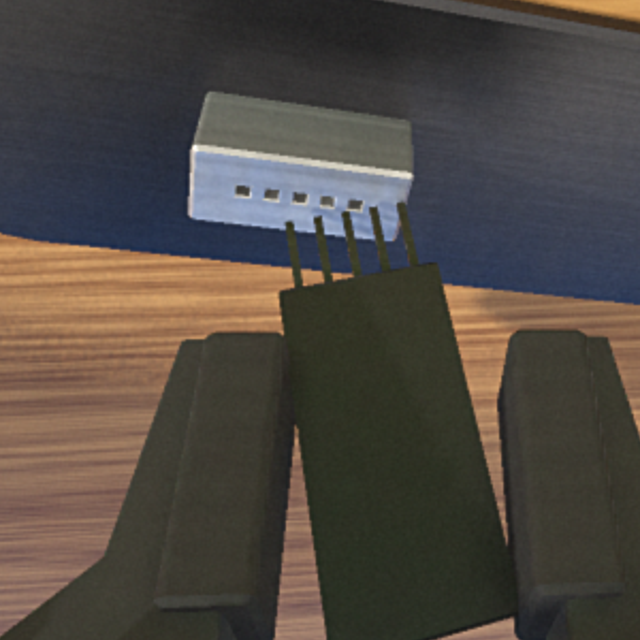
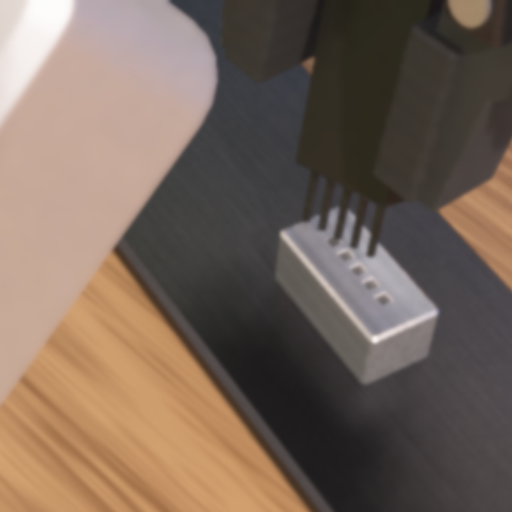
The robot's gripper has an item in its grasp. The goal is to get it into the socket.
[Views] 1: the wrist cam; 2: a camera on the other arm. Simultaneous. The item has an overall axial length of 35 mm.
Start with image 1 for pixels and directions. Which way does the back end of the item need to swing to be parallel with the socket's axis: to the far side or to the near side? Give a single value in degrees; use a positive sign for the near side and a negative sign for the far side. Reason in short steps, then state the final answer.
If it were straight, the item would be seen about 46° from end-on
It's seen about 63° from end-on
Its back end leans 63 - 46 = 17° to the far side, so its tip points to the near side
So: 17
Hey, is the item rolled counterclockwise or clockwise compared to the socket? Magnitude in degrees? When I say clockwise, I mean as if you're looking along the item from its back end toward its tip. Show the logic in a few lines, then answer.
Across its tip, its midline runs from [284, 223] to [404, 203]
Matched to the socket, that would run from [285, 218] to [402, 208]
So it's rolled about 11° counterclockwise
So: counterclockwise, 11°
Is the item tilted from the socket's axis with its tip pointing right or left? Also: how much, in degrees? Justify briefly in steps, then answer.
Tip at [345, 213]
30 mm back along its center line: [414, 571]
If it were straight, that would be at [326, 549]
The difference has a component of 99.8 px right
At about 14.55 px/mm, that's 99.8 / 14.55 = 6.9 mm
Its back end leans asin(6.9 / 30) = 13° that way, so its tip points left
So: left, 13°
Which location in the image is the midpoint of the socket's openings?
[299, 198]
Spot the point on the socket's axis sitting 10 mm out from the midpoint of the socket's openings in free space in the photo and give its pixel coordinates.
[289, 284]
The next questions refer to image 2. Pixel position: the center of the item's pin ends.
[337, 238]
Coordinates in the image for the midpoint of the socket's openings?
[358, 269]
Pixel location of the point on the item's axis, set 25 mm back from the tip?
[381, 25]
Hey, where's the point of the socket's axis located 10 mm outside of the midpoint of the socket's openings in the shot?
[369, 206]
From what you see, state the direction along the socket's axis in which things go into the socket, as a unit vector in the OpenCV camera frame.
[0.01, 0.56, 0.83]
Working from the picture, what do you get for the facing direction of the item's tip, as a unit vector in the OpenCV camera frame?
[-0.10, 0.81, 0.58]
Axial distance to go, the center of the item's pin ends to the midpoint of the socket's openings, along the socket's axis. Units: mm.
1.3 mm
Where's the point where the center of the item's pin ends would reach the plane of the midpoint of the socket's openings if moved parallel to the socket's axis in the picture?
[336, 246]
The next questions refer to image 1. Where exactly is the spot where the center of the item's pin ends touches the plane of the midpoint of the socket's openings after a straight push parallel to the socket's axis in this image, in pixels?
[346, 202]
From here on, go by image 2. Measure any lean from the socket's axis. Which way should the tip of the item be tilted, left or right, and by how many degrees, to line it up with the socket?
Right, 2 degrees
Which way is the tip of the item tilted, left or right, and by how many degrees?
Left, 2 degrees
